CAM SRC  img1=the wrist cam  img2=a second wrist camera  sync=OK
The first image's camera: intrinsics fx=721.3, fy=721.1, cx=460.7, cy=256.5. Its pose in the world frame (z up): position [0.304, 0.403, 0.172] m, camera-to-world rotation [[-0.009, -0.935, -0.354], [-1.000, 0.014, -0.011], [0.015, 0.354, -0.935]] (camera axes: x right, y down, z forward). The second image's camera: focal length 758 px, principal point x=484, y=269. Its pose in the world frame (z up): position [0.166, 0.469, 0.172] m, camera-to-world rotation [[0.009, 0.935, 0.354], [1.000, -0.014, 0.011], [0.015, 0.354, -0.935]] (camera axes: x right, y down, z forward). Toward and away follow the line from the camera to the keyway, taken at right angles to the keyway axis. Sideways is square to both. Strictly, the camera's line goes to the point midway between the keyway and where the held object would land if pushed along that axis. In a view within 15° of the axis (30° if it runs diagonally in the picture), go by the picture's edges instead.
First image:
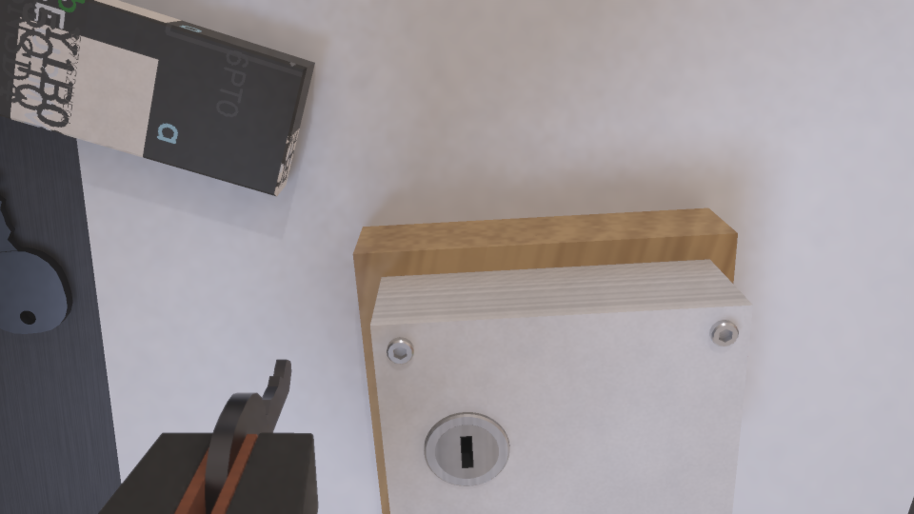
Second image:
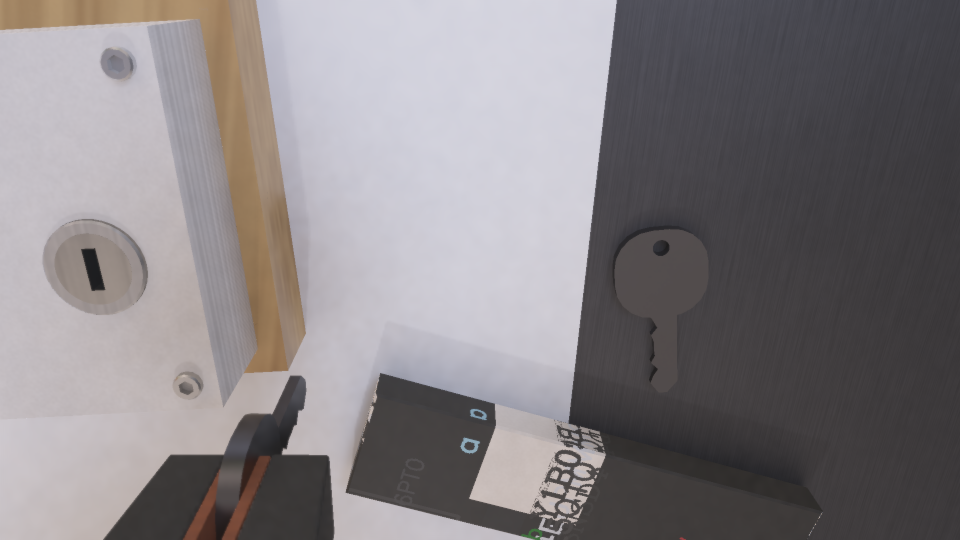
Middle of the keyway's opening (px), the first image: x=467, y=452
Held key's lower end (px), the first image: x=286, y=366
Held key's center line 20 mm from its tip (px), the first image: x=260, y=425
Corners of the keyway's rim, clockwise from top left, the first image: x=460, y=436, x=472, y=435, x=473, y=467, x=462, y=468
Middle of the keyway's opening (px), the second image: x=93, y=269
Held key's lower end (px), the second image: x=300, y=385
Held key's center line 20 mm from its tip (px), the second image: x=274, y=447
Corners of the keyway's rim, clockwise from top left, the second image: x=81, y=248, x=95, y=248, x=105, y=290, x=91, y=290
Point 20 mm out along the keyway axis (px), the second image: x=31, y=316
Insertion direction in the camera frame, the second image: [-0.02, -0.35, 0.94]
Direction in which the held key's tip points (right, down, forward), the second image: [-0.02, -0.35, 0.94]
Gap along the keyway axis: 2.5 mm
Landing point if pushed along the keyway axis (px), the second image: x=303, y=378
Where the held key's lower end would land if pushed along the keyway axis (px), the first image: x=288, y=359
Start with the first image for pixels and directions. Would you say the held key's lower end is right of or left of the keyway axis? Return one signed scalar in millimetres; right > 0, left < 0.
-38.4
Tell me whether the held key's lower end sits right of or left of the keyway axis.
Left
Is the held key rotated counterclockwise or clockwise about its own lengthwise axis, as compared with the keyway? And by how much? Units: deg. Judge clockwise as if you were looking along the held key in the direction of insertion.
Clockwise, 4°
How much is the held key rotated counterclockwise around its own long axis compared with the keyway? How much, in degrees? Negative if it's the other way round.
-4
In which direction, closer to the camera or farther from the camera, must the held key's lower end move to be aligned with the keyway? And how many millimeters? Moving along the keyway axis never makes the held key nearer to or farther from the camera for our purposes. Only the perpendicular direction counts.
Farther, 15.5 mm
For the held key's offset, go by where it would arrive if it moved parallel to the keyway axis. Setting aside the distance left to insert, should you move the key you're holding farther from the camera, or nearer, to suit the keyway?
Farther
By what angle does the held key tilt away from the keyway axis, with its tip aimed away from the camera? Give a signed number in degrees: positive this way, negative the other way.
0
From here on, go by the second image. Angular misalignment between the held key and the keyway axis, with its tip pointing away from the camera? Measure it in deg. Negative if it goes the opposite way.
0
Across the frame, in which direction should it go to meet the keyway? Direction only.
left
